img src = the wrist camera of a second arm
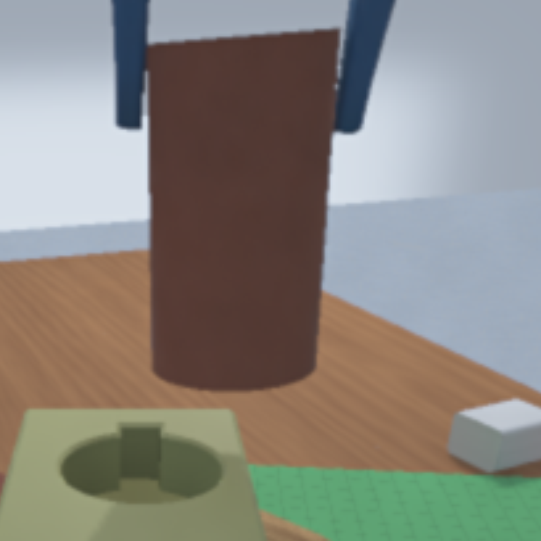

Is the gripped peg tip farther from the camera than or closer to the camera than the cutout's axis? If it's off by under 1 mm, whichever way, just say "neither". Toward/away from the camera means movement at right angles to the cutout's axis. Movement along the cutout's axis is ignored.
farther
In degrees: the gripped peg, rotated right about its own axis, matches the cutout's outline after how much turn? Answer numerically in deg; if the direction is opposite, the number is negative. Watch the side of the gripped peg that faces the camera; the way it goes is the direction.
12.5
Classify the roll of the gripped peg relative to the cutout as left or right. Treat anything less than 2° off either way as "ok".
left
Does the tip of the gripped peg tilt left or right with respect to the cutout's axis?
right
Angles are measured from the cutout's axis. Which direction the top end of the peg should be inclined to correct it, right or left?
It should be inclined to the right.
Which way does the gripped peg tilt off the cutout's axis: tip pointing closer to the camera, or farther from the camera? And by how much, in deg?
closer, 0.8°
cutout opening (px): (141, 464)
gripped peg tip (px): (232, 364)
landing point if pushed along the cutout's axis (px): (226, 445)
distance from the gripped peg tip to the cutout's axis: 24.7 mm
